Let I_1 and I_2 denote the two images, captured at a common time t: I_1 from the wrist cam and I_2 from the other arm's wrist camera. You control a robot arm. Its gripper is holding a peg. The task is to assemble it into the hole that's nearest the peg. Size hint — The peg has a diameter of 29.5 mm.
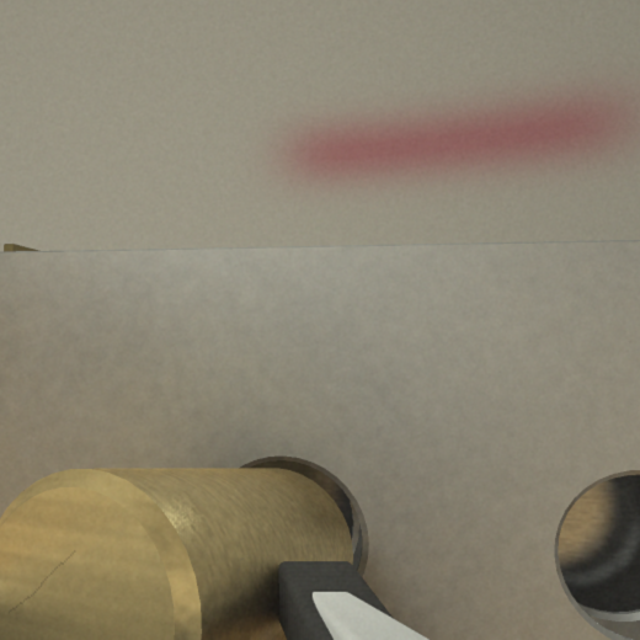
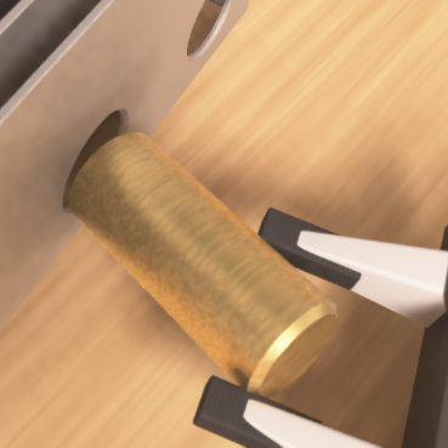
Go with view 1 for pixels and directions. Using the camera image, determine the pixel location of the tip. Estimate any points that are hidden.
(278,545)
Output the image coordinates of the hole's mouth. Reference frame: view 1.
(284,538)
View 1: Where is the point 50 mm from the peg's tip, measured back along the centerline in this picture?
(163,580)
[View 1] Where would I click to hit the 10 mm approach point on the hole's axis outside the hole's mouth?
(285,552)
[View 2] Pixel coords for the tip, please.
(108,172)
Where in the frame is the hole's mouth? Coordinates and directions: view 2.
(96,161)
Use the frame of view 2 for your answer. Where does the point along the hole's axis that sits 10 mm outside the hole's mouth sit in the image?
(126,178)
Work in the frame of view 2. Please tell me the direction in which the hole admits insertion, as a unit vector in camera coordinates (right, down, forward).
[-0.85, -0.45, 0.26]
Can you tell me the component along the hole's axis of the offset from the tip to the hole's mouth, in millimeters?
5 mm
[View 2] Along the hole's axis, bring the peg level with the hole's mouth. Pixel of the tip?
(94,164)
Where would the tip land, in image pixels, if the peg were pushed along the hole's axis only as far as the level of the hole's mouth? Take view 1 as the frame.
(278,538)
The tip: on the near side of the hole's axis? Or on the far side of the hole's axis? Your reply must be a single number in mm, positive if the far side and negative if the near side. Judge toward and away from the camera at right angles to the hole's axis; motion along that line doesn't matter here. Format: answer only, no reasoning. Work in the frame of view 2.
0
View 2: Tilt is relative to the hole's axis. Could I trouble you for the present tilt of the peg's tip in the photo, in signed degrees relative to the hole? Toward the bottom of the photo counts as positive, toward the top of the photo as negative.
-12.2°
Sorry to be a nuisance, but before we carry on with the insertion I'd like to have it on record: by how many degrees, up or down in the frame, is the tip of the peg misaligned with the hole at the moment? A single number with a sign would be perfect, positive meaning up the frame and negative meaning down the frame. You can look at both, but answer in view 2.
+12.2°
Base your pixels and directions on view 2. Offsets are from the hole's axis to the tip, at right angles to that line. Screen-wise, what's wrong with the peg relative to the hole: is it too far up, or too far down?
It's too far down on the screen.
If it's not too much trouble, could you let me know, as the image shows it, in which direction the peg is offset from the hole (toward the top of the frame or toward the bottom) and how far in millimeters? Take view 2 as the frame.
Toward the bottom of the frame, 1 mm
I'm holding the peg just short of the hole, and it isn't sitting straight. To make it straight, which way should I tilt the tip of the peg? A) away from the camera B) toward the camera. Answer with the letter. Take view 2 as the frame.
B
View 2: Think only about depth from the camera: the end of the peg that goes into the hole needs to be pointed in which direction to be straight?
Toward the camera
